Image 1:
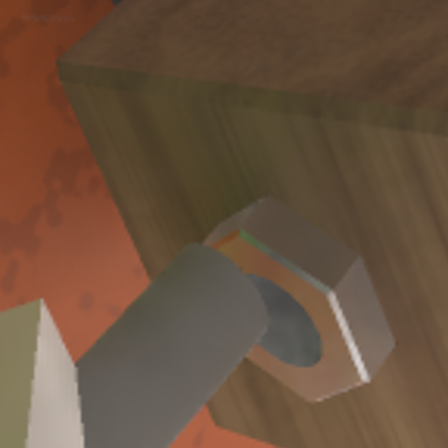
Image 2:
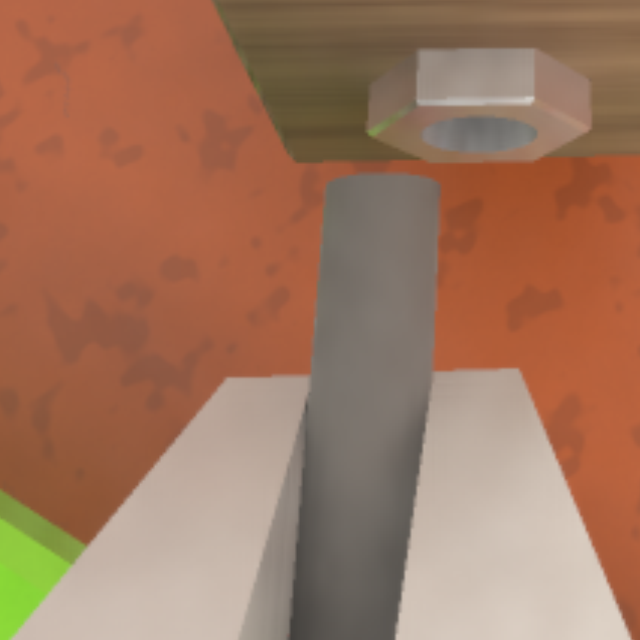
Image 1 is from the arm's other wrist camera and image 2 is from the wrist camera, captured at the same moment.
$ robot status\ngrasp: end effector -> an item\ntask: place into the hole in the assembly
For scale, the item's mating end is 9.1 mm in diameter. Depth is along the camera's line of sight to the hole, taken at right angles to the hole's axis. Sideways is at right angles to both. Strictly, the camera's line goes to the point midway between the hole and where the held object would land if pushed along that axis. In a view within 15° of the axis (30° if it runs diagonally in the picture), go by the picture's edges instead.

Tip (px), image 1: (224, 290)
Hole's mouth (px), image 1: (274, 320)
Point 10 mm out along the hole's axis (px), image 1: (200, 414)
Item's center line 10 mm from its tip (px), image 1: (138, 385)
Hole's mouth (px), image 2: (479, 135)
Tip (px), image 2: (383, 186)
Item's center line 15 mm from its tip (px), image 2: (370, 397)
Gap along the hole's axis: 4.3 mm
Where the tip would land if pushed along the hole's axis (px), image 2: (386, 132)
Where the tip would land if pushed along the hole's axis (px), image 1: (255, 251)

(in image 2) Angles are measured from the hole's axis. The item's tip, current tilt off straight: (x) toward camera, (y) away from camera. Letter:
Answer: x

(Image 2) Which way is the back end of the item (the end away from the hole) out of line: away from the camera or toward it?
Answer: Away from the camera

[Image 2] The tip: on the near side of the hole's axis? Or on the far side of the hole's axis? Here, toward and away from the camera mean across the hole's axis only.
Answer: Near side

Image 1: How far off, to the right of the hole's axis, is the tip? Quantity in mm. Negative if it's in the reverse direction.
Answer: -4.6

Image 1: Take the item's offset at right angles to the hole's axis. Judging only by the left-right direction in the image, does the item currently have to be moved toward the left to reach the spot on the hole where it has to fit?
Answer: No
